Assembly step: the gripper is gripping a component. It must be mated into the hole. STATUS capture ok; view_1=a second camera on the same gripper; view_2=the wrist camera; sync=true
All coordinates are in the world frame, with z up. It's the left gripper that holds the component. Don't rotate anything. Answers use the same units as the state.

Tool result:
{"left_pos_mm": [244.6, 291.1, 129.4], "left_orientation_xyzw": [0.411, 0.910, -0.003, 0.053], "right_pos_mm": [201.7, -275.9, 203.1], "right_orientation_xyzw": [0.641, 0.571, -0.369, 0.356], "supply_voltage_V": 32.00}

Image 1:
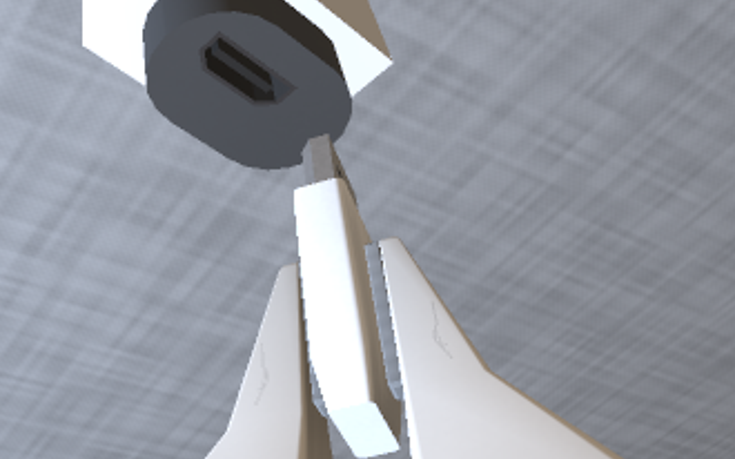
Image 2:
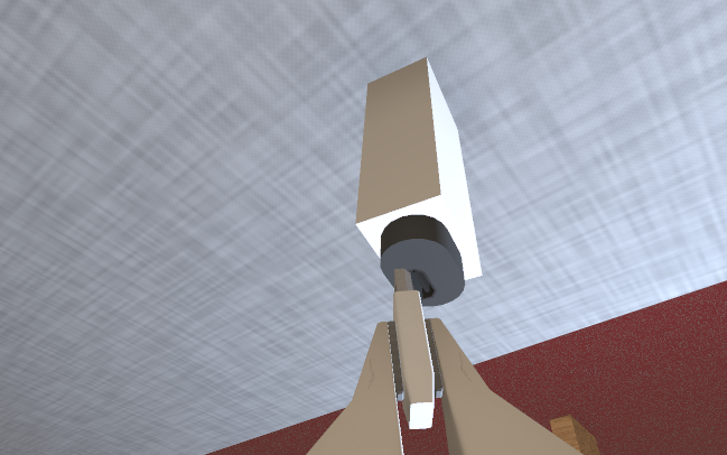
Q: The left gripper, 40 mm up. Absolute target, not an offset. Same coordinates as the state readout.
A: [244.6, 291.1, 169.4]
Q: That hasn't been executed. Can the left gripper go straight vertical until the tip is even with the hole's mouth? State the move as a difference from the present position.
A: [0.0, 0.0, -10.8]
